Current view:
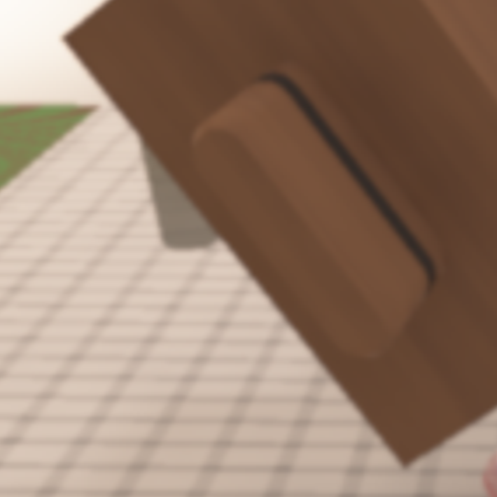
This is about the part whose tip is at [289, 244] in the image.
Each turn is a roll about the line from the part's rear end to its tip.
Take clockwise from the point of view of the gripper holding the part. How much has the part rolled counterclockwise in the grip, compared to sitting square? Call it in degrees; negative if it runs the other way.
-28
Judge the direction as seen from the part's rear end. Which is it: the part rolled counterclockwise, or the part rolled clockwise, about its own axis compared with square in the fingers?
Clockwise
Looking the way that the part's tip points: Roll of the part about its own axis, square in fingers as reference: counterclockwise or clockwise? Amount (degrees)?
28° clockwise
